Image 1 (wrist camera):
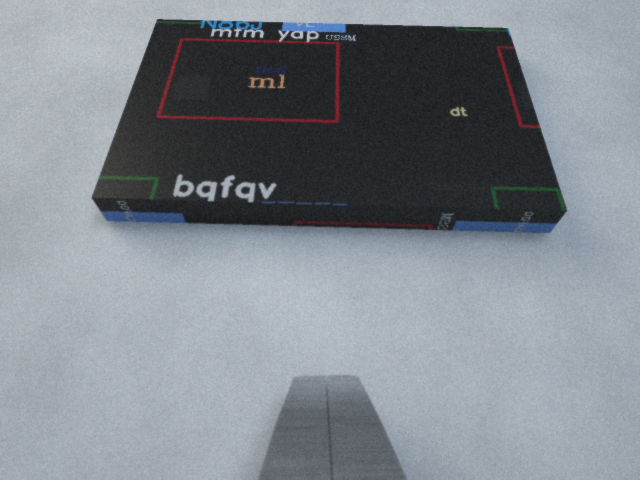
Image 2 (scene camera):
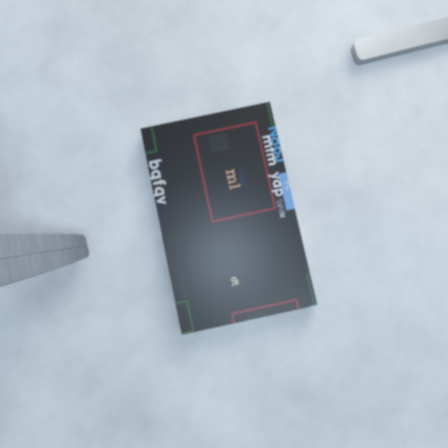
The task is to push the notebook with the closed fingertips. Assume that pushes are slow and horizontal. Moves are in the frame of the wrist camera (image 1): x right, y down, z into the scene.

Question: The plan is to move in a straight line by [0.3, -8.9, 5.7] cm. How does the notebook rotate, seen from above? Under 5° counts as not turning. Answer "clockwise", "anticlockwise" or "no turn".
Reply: no turn

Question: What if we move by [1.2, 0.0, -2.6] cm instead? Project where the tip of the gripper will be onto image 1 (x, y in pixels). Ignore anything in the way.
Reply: [400, 432]
